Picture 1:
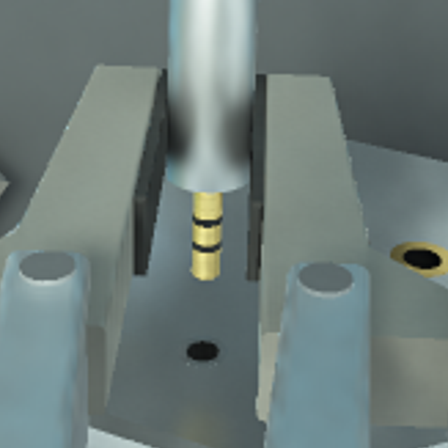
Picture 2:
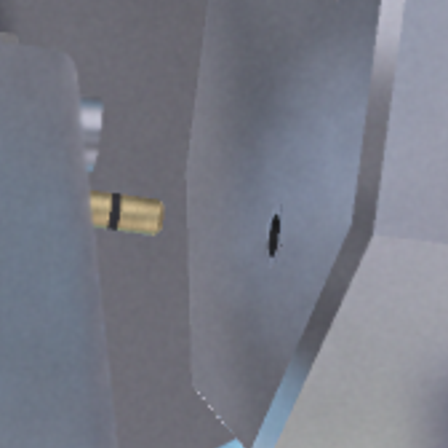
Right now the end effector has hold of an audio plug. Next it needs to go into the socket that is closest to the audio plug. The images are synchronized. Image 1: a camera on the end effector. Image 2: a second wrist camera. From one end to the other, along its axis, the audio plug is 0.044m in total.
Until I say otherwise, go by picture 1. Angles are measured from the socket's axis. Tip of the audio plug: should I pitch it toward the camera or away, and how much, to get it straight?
Away, 2°
